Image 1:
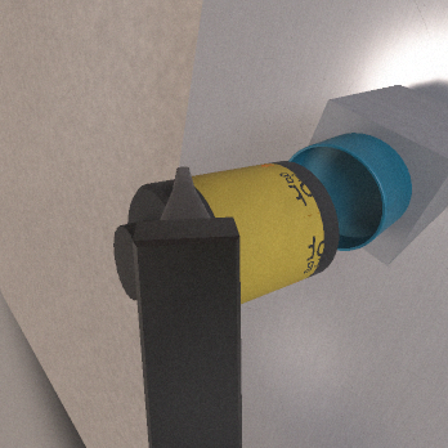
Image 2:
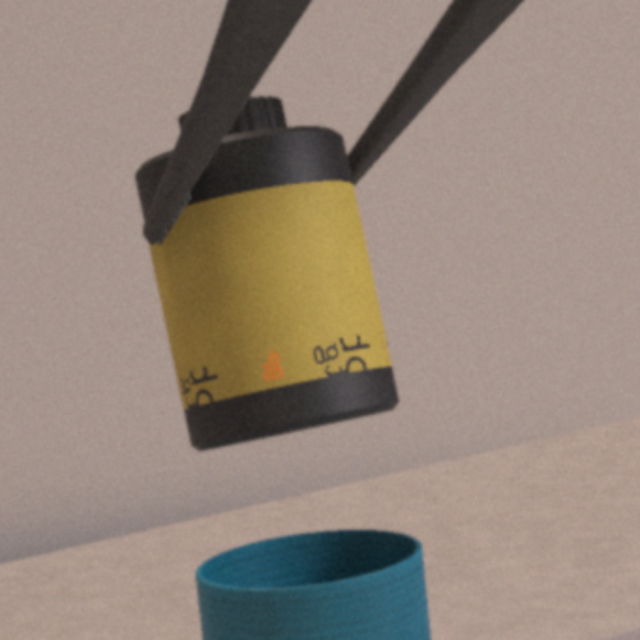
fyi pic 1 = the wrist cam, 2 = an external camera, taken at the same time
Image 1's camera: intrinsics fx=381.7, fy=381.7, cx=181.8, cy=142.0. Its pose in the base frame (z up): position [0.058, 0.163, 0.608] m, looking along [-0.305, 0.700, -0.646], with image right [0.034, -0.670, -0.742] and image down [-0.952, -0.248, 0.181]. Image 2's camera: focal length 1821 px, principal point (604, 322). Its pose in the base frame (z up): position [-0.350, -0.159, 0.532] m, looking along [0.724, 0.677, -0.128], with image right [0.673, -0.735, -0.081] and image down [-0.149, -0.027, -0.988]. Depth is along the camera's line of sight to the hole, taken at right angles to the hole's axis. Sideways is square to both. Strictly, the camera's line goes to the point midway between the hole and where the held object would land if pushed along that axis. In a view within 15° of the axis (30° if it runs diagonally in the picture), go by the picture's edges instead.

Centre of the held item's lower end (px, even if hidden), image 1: (293, 216)
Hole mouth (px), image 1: (327, 197)
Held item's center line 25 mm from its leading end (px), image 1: (256, 226)
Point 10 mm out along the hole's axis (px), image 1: (318, 202)
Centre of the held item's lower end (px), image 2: (297, 430)
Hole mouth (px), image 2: (309, 557)
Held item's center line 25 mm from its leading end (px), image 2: (279, 344)
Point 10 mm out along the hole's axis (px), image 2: (306, 523)
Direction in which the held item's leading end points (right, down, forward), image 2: [0.21, 0.98, -0.03]
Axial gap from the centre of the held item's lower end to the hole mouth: 0.0370 m
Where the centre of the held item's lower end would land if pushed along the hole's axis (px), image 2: (311, 557)
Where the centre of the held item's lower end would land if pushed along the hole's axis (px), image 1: (327, 197)

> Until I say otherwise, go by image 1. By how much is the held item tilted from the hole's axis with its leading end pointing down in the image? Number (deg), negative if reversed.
10

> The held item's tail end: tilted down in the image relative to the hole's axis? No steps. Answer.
No

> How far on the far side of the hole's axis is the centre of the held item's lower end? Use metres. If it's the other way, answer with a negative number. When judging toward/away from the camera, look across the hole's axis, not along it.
-0.0004

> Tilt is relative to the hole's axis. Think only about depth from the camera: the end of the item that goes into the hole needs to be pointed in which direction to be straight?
Away from the camera

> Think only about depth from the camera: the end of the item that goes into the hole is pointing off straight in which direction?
Toward the camera
